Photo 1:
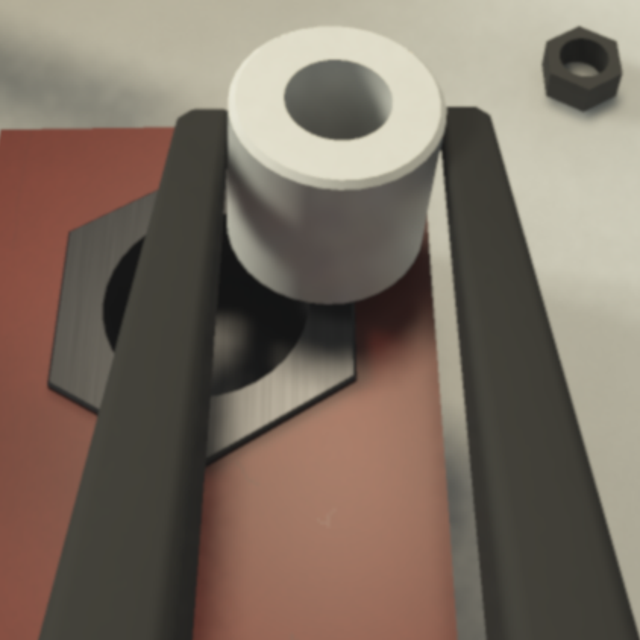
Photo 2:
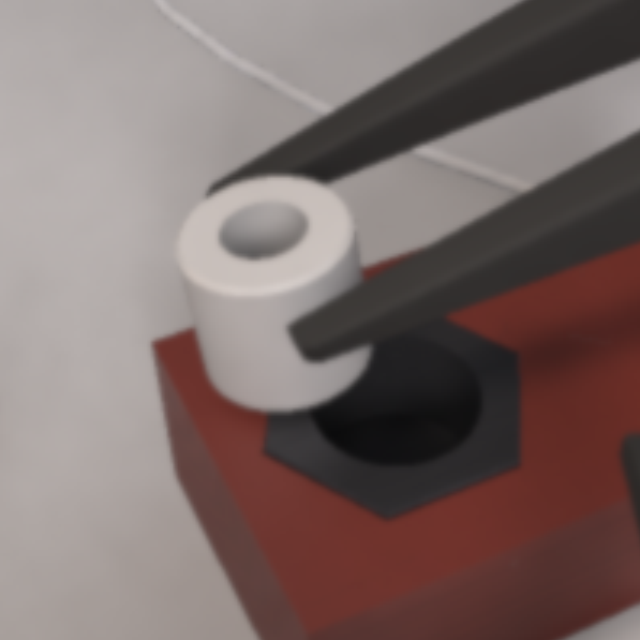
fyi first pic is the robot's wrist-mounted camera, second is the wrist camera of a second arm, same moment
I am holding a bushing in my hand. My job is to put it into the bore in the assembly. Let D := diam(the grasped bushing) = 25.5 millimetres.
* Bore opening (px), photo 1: (206, 300)
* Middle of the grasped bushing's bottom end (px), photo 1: (325, 220)
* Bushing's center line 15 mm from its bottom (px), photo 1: (333, 145)
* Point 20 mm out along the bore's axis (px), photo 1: (191, 213)
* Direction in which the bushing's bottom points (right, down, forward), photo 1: [-0.10, 0.67, 0.73]
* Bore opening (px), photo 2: (395, 398)
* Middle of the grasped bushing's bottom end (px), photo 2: (288, 348)
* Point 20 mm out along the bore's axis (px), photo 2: (396, 301)
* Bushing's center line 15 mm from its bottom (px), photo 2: (272, 274)
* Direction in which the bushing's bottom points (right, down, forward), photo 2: [0.14, 0.66, 0.74]
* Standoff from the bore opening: 1.5 mm
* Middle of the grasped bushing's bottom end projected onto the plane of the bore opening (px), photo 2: (288, 354)
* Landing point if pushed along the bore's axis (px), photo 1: (326, 226)
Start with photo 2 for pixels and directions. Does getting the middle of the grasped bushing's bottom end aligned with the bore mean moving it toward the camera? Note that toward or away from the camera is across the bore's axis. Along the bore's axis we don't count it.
Yes
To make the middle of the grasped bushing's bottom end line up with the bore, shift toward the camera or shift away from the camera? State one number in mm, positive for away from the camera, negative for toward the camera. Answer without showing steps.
-9.3
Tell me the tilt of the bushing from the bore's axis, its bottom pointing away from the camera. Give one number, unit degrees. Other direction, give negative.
-2.2
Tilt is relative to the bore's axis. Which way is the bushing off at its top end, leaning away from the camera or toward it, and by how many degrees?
Away from the camera, 2.2°
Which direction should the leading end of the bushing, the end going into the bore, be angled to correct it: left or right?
left
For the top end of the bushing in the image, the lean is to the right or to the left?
left
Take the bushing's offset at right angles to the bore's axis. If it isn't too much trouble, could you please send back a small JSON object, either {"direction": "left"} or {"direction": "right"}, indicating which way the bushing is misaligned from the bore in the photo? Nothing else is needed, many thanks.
{"direction": "left"}
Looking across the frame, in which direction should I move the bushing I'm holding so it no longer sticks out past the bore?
To the right.
